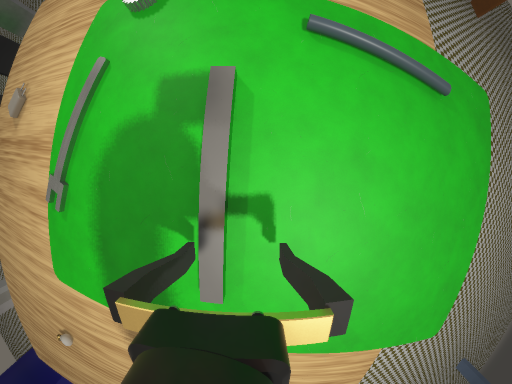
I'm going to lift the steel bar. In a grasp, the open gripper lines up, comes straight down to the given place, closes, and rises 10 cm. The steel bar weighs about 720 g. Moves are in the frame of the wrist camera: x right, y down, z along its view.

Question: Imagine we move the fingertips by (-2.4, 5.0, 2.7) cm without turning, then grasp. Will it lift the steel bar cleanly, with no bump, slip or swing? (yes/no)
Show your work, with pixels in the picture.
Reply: Open fingertips: (183, 287) and (251, 291)
Their height above the table: 0.5 cm
Way in: clear.
The fingers overlap it by 1.4 cm from their tips.
Width at the pads: 2.2 cm
Once gripped, the pads press on it head-on.
Weight: about 720 g
Center of mass: (214, 188), 10.5 cm horizontally from the middle of where it's gripped
That's more twist than the pads can resist.
Answer: no

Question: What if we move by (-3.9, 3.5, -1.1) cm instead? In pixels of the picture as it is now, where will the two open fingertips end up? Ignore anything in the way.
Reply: (153, 288) and (232, 295)

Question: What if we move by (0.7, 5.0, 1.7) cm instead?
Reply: (209, 294) and (283, 295)
